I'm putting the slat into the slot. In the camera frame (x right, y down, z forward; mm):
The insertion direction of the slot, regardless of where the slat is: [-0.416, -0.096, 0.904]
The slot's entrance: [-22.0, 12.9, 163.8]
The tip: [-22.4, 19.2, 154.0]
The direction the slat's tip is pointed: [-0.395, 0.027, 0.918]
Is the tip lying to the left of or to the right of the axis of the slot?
left

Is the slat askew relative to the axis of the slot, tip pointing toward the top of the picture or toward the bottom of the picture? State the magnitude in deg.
down, 7°

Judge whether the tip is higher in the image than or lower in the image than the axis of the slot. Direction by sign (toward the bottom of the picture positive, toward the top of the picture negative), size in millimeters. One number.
5.2

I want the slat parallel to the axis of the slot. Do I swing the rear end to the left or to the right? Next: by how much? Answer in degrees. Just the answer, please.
right, 1°
